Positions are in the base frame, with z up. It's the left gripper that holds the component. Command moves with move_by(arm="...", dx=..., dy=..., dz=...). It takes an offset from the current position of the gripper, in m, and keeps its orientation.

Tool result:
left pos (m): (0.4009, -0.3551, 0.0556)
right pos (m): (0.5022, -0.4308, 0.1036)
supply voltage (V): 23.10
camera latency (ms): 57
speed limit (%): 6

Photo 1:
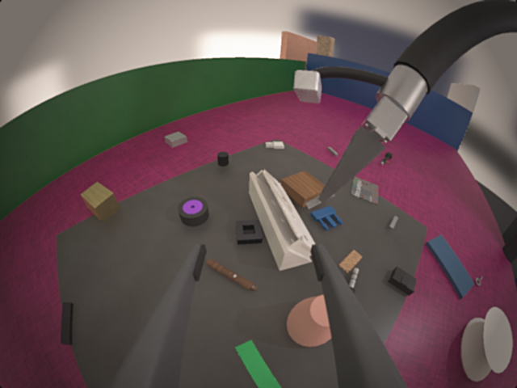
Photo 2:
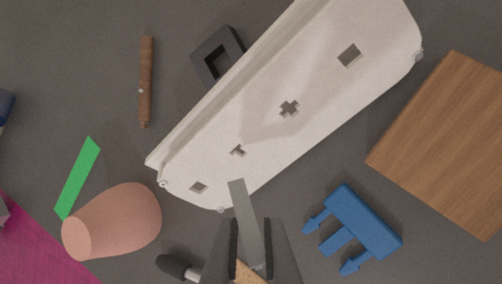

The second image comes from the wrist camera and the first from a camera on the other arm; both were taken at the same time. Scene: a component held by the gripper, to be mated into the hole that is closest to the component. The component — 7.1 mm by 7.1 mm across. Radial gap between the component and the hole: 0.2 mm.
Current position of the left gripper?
(0.4009, -0.3551, 0.0556)
